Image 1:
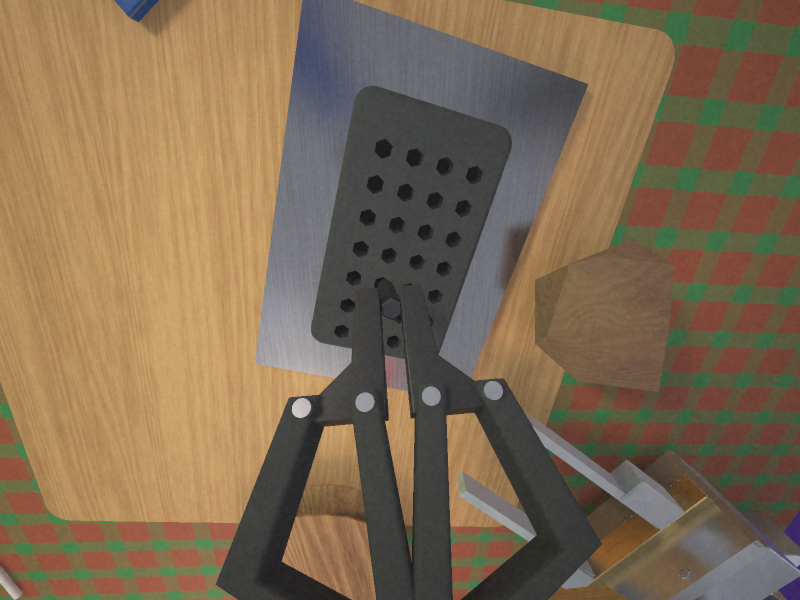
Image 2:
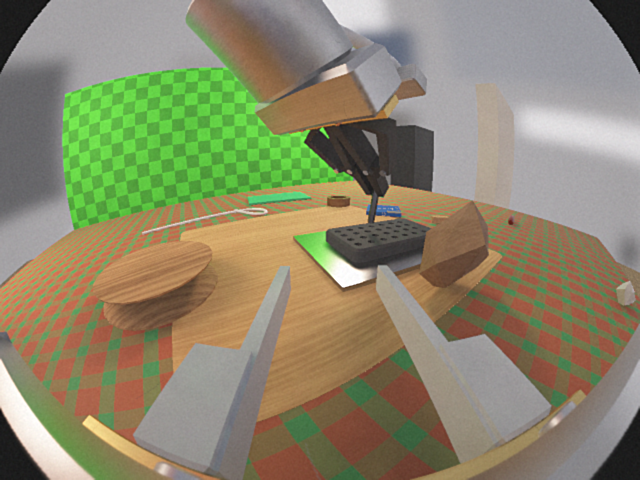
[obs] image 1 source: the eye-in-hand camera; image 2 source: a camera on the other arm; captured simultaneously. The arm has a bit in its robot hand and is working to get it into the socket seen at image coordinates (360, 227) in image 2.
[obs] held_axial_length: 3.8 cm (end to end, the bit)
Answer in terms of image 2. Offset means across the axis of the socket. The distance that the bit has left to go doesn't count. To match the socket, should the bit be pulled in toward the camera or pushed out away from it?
Pushed out

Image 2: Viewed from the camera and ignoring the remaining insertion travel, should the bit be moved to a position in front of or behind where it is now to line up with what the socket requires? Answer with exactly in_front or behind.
behind

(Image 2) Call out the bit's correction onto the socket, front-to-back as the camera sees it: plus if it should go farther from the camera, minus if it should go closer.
+8.7 mm

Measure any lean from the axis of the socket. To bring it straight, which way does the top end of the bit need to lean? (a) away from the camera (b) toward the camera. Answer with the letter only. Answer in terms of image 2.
b

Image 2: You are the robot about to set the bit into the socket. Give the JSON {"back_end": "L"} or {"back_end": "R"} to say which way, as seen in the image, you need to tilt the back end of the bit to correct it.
{"back_end": "L"}

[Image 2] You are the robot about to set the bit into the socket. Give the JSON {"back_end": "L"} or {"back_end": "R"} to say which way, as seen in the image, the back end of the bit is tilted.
{"back_end": "R"}

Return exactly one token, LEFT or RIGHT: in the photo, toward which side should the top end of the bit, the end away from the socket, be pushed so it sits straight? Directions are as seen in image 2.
LEFT

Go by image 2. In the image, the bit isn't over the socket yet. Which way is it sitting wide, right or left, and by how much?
Right, 8.7 mm
